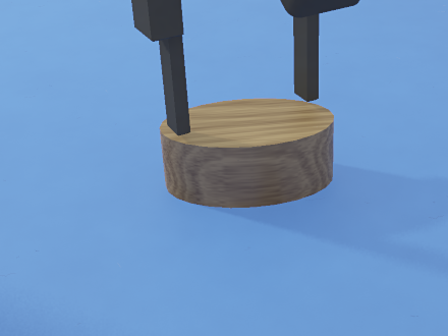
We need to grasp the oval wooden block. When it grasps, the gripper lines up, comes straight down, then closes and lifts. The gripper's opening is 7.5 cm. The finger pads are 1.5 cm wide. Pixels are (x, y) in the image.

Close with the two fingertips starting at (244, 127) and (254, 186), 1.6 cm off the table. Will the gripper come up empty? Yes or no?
No
